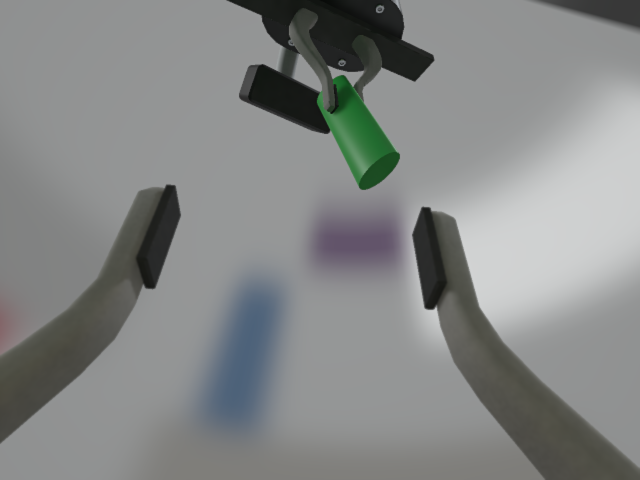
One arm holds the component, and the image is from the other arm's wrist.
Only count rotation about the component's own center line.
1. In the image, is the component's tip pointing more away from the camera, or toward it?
toward
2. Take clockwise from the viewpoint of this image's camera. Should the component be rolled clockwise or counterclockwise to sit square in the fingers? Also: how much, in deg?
20° counterclockwise
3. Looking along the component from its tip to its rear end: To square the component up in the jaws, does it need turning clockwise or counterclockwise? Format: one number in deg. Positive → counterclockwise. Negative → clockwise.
20
